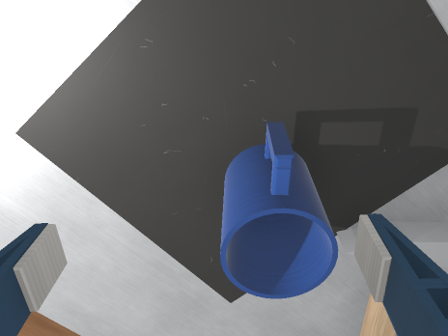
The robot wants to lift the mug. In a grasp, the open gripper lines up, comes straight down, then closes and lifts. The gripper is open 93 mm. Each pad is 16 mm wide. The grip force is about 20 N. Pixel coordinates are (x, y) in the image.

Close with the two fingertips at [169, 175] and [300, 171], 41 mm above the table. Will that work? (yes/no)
no
